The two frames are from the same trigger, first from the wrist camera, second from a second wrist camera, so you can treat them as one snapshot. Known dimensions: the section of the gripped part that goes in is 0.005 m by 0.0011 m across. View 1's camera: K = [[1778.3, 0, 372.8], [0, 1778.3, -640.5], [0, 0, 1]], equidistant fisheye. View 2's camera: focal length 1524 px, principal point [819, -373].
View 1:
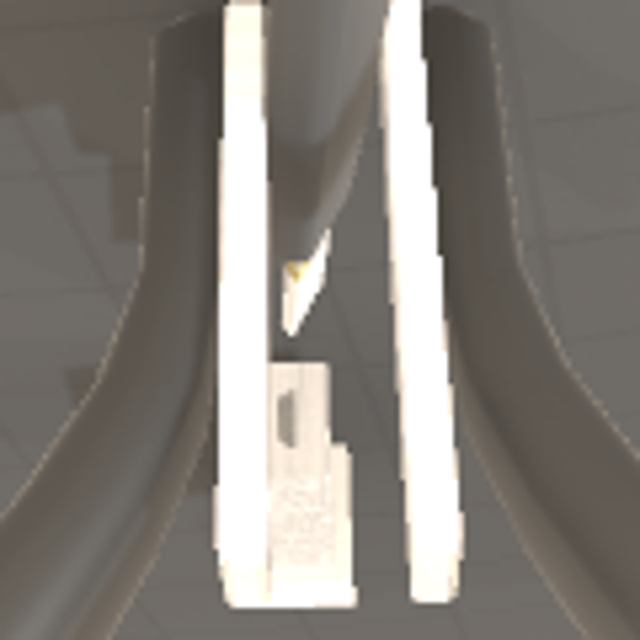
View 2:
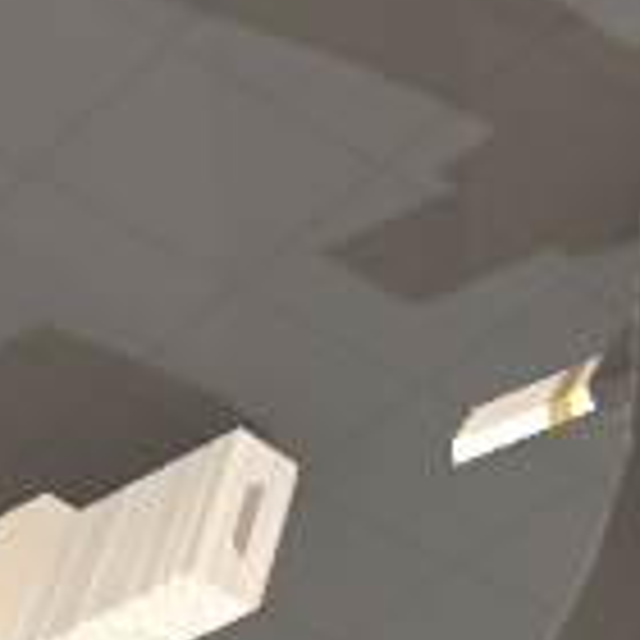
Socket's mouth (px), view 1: [287, 418]
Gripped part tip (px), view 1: [299, 307]
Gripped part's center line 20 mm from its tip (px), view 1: [318, 142]
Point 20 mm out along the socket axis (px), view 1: [276, 292]
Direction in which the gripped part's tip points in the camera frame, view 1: [-0.08, 0.86, 0.50]
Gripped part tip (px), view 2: [467, 432]
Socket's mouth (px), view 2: [247, 516]
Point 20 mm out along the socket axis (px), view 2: [464, 407]
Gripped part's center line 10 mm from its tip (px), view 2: [592, 381]
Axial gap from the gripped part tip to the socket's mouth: 19 mm
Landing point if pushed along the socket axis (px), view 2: [260, 535]
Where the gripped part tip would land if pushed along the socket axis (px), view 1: [307, 425]
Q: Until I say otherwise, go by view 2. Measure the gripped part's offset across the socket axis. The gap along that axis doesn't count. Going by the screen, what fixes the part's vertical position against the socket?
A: Bring it higher
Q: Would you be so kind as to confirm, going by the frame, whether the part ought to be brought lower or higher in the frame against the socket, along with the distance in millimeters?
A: Higher, 1 mm
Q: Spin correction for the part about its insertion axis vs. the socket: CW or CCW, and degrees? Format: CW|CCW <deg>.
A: CCW 26
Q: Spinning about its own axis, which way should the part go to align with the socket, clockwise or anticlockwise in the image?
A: It should go anticlockwise.
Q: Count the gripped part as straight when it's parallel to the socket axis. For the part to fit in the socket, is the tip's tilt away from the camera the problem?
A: No
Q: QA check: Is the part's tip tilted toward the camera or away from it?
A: The tip is tilted 3° toward the camera.
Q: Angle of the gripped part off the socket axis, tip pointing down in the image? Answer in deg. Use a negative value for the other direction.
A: -3
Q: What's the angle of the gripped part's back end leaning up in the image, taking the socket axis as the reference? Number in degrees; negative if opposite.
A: -3
